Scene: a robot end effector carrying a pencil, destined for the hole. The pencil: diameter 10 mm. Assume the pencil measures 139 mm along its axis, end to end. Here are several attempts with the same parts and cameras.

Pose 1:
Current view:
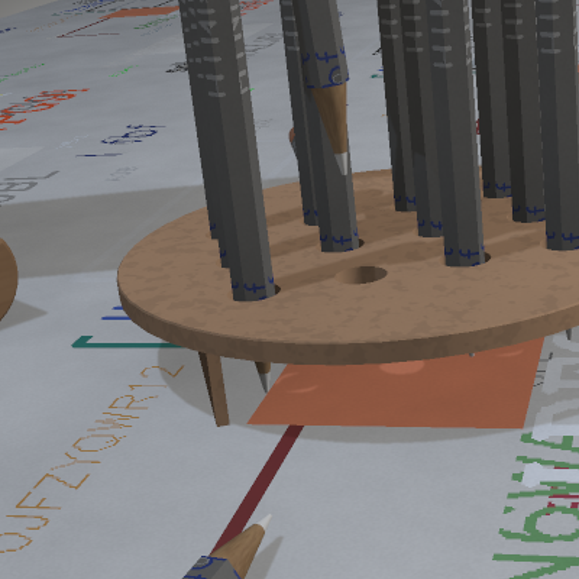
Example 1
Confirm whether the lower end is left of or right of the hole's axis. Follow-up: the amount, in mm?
1.6 mm left

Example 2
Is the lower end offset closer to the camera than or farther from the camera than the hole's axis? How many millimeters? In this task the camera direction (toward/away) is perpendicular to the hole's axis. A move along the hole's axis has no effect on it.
1.6 mm farther

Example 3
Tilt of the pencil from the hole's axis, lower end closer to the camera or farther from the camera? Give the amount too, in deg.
0.4° closer
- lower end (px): (344, 174)
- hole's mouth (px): (360, 275)
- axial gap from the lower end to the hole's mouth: 24.6 mm

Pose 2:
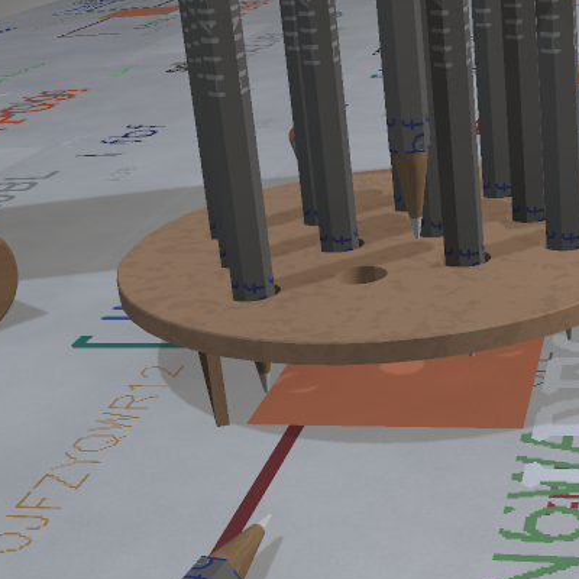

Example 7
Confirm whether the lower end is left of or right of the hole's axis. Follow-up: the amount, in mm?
14.1 mm right

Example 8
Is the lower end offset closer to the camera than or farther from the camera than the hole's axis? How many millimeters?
0.7 mm closer

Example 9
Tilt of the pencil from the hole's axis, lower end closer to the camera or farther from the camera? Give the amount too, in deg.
0.0°
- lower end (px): (417, 238)
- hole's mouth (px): (360, 275)
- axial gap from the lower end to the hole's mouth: 8.1 mm

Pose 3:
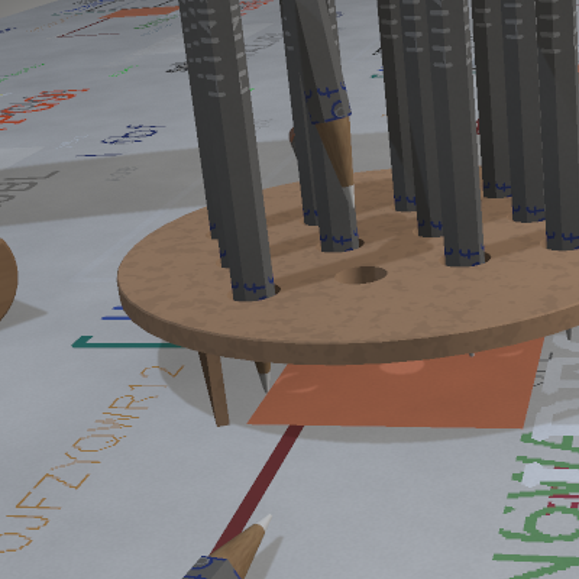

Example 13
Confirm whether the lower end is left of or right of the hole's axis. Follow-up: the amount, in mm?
0.3 mm left

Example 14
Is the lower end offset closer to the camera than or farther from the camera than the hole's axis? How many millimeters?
7.4 mm farther

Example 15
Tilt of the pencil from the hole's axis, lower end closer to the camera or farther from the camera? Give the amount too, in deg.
8.0° closer
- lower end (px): (352, 207)
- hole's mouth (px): (360, 275)
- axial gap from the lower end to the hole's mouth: 14.8 mm

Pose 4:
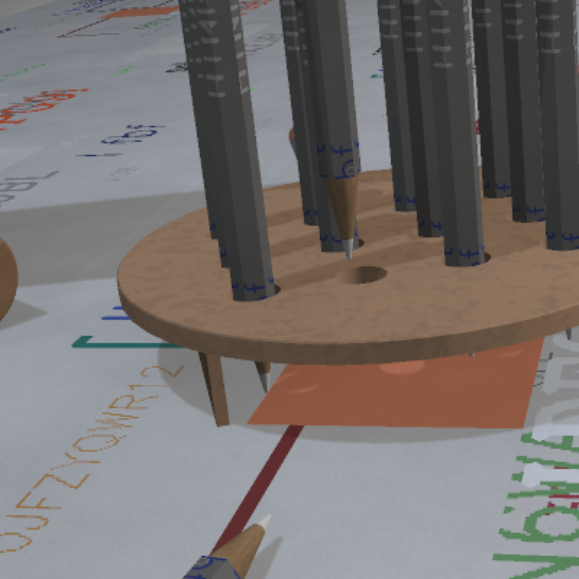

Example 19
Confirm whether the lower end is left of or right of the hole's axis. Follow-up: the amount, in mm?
2.4 mm left

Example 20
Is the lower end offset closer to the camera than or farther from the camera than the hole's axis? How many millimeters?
5.0 mm farther

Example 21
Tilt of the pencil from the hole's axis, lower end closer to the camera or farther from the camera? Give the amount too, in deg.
2.2° farther
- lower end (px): (349, 258)
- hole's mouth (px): (360, 275)
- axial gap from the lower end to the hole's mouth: 2.7 mm

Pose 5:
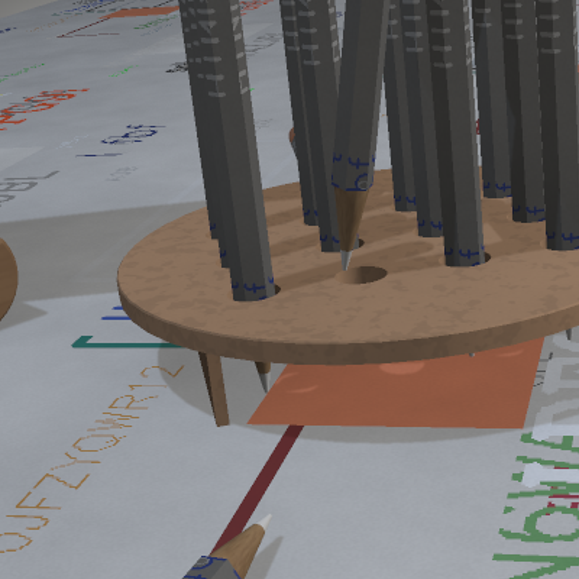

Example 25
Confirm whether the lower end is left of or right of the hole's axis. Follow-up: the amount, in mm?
3.8 mm left

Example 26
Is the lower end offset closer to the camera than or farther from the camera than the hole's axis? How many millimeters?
0.7 mm farther

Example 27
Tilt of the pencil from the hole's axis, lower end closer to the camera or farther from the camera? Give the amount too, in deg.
4.6° farther
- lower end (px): (344, 270)
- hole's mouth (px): (360, 275)
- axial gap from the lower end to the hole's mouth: 1.4 mm

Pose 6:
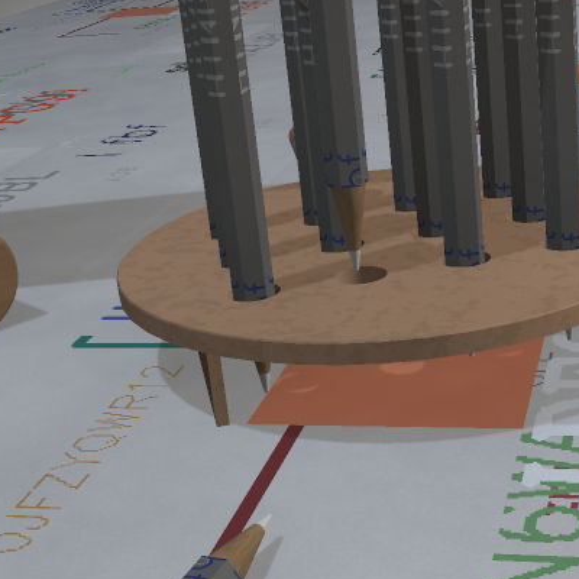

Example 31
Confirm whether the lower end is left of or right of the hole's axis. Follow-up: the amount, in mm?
1.0 mm left

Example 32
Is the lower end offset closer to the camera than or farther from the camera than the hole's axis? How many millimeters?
0.1 mm farther

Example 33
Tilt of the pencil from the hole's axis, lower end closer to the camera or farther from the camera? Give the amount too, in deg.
0.0°
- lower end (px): (356, 270)
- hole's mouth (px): (360, 275)
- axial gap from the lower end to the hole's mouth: 1.2 mm

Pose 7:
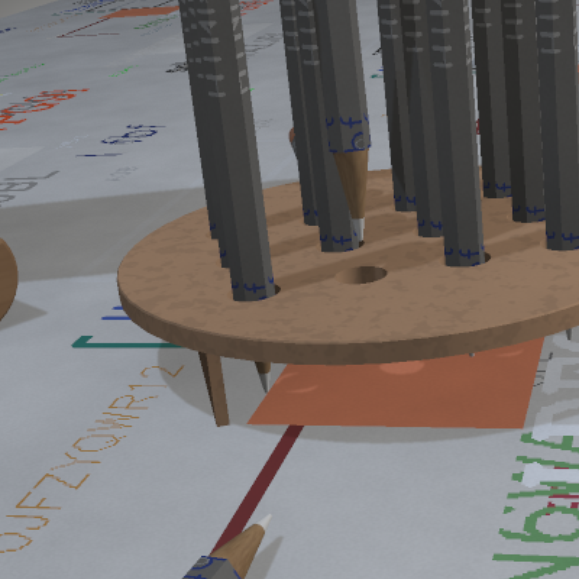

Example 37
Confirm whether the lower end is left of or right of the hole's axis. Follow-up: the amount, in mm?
0.7 mm right

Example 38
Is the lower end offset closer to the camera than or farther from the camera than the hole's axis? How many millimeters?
1.7 mm closer

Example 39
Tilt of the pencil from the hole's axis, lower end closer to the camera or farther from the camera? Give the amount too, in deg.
5.8° closer
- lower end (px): (360, 240)
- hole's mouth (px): (360, 275)
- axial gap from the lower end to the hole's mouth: 9.2 mm

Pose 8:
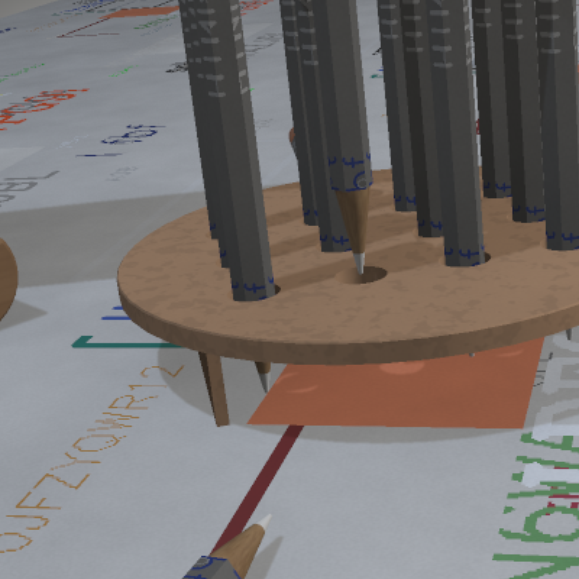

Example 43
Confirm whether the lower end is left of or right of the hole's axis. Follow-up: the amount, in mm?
0.0 mm

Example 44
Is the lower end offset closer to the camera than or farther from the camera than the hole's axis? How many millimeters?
0.0 mm

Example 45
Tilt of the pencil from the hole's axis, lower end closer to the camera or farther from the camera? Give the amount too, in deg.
0.0°
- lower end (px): (360, 273)
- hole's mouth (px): (360, 275)
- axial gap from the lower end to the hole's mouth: 0.4 mm
